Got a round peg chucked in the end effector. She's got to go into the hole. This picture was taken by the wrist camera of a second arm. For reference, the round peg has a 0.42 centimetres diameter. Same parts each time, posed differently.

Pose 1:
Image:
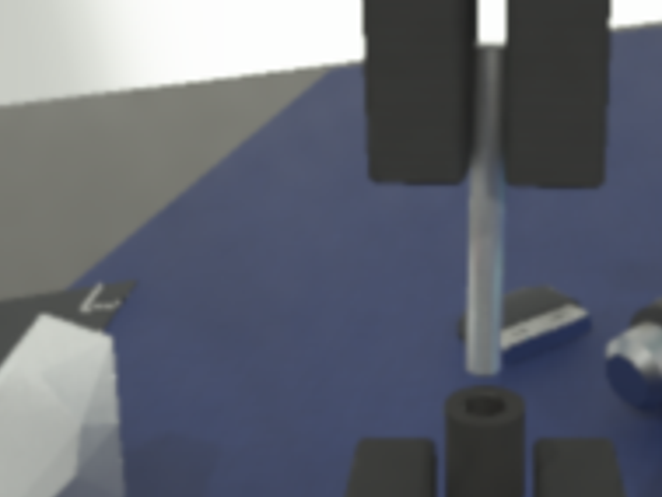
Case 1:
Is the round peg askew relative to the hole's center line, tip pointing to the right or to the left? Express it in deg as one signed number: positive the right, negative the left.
-2

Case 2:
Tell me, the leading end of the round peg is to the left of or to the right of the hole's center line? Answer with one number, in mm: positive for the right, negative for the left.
-0.1

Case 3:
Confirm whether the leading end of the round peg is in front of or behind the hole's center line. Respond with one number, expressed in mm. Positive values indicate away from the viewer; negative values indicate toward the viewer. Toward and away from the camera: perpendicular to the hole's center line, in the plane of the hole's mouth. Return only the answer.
3.7

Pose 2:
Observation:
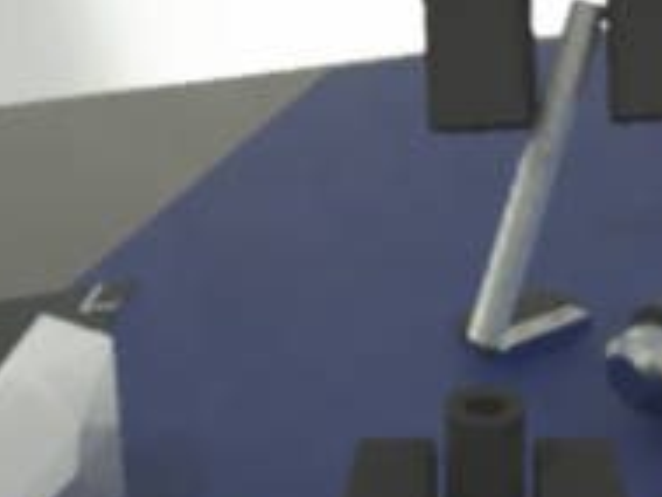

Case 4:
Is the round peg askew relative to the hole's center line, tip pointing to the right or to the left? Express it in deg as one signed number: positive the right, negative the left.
-16

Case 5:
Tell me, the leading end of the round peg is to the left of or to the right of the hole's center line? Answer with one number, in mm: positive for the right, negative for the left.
0.0

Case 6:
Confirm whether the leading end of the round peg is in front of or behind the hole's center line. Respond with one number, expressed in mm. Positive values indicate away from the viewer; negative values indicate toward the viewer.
-1.6

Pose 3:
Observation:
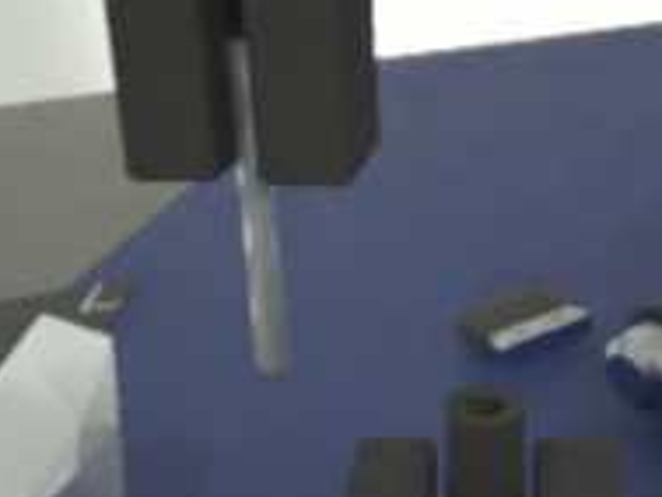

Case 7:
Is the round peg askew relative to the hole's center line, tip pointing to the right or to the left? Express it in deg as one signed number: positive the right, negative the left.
0

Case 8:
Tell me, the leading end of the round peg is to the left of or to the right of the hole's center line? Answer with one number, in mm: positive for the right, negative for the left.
-26.1

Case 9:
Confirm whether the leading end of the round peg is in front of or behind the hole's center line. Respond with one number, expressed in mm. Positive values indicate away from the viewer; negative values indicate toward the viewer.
6.4

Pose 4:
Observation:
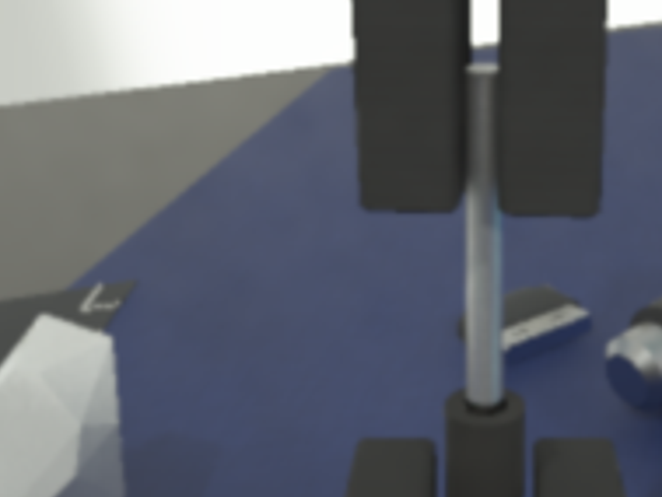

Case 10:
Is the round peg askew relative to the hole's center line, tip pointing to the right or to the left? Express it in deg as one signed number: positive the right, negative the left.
0

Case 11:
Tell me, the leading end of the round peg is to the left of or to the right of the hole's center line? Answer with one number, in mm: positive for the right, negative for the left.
0.0

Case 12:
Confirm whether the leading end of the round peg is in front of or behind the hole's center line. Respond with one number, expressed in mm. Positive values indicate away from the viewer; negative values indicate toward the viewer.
0.0

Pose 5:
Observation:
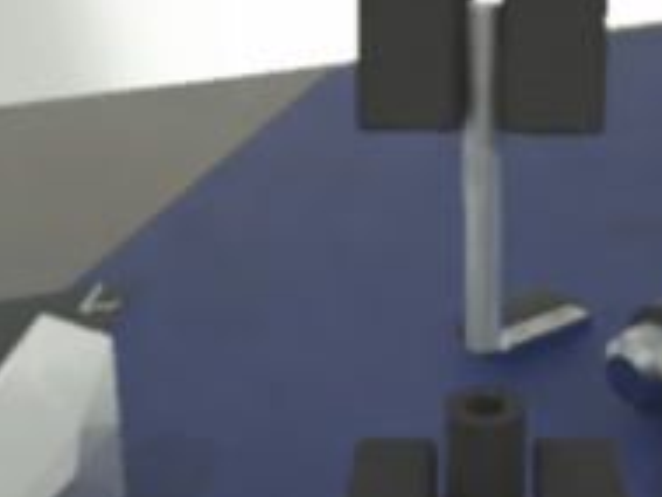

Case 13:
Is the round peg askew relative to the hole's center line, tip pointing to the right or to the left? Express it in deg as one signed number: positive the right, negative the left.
0

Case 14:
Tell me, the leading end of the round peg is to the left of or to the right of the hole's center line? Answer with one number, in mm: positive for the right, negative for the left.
-0.2

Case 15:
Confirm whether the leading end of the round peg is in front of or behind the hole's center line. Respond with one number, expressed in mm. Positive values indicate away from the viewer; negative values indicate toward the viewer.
-0.1
